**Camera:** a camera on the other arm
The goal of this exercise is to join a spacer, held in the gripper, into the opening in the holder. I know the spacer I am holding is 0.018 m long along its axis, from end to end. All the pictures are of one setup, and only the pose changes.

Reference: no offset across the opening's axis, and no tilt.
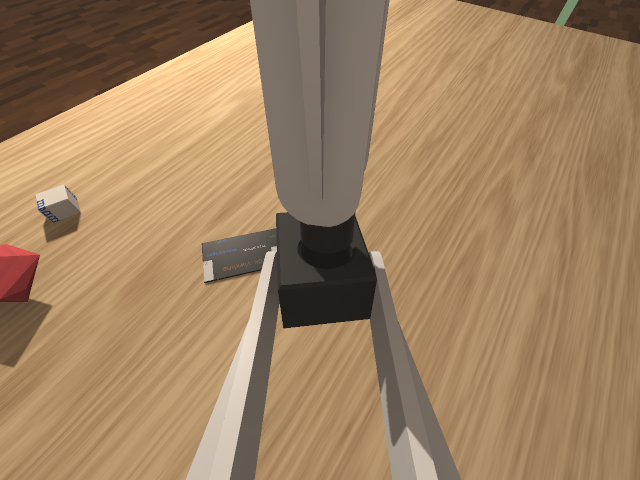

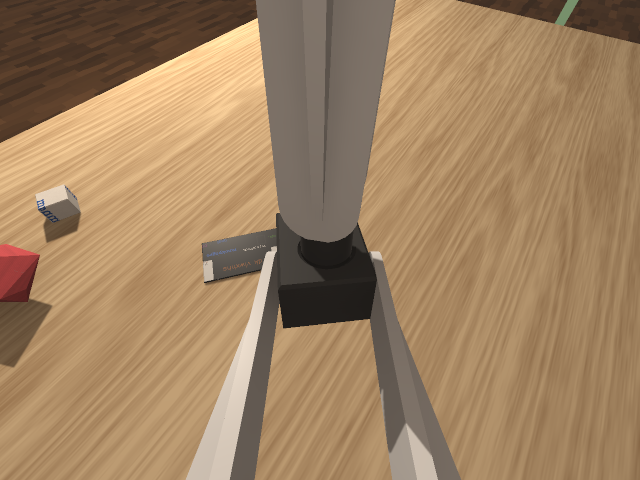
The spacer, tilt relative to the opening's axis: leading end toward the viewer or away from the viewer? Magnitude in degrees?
0 degrees
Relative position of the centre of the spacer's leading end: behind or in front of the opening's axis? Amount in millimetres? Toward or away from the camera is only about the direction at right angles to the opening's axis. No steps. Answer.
0 mm

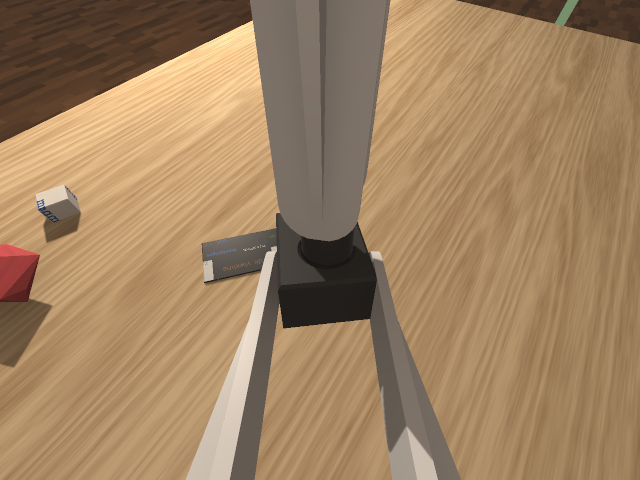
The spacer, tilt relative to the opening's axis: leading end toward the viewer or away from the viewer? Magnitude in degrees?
0 degrees
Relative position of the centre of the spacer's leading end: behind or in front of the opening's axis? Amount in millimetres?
0 mm
